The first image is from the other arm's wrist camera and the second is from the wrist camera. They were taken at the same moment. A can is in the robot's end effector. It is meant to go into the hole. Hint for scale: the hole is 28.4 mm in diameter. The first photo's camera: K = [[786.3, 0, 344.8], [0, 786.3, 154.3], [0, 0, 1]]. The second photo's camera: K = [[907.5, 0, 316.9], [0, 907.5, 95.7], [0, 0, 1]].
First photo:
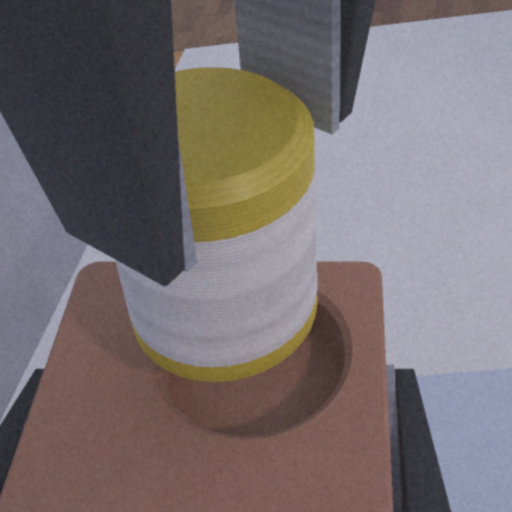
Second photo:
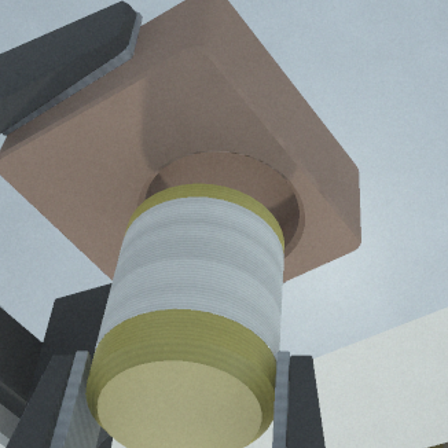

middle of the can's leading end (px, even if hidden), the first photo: (226, 312)
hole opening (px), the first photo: (254, 349)
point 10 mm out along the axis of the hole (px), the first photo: (249, 307)
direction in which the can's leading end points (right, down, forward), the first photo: [-0.01, 0.77, 0.64]
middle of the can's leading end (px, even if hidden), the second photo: (206, 235)
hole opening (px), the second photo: (221, 217)
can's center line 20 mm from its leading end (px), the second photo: (193, 326)
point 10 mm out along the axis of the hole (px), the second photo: (215, 256)
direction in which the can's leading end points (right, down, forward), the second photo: [0.00, -0.57, 0.82]
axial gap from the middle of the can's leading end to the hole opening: 8.4 mm
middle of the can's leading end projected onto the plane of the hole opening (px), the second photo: (212, 203)
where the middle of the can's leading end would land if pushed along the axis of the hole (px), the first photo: (231, 346)

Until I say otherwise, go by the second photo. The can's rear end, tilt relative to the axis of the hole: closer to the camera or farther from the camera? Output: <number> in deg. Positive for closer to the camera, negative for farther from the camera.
0

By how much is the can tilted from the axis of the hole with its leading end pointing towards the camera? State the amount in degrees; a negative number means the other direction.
0

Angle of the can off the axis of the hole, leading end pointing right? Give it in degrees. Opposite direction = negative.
-1

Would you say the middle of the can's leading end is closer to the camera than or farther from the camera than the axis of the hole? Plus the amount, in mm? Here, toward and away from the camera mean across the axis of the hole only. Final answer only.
2.9 mm closer

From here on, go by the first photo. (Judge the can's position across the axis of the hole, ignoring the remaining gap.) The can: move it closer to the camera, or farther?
Closer

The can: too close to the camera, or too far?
Too far
